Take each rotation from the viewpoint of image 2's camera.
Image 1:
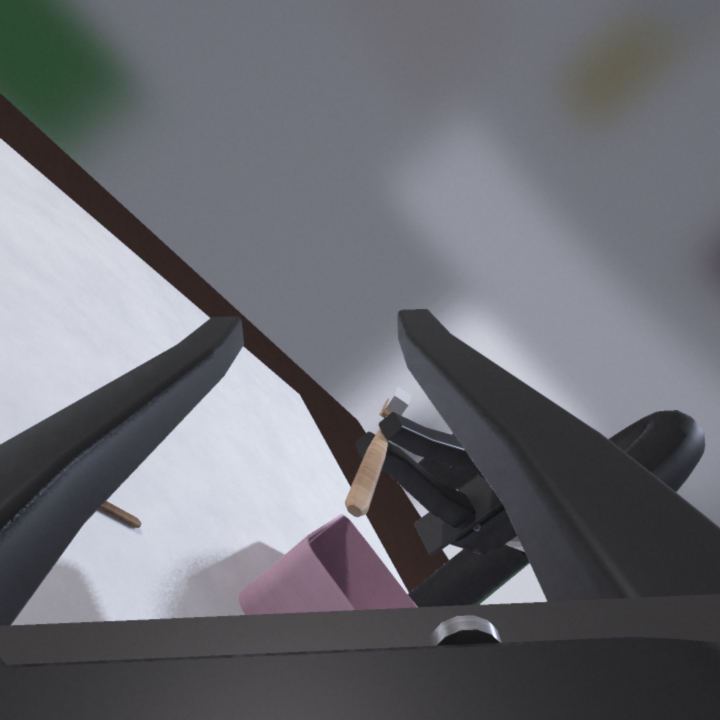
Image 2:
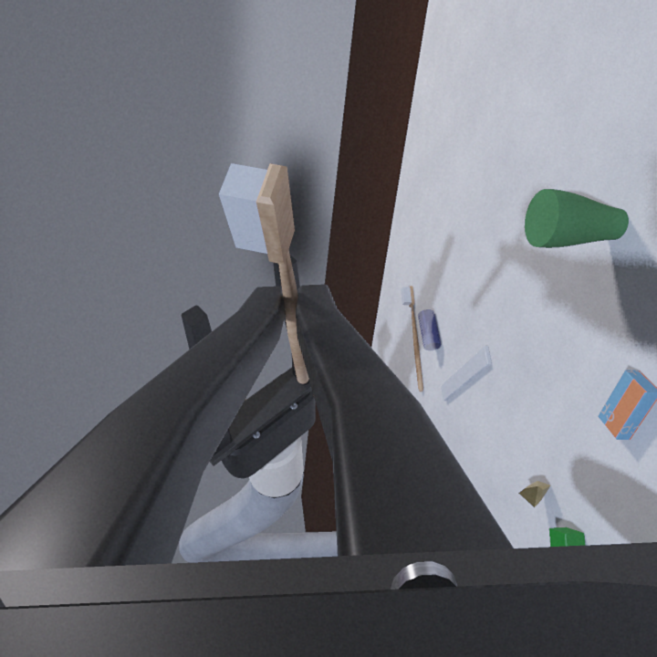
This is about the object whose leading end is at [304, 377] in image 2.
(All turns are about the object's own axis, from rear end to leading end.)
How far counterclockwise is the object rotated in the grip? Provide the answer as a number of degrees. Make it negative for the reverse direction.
-15.3
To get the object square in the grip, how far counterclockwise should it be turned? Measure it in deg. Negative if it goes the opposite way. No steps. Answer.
15.3
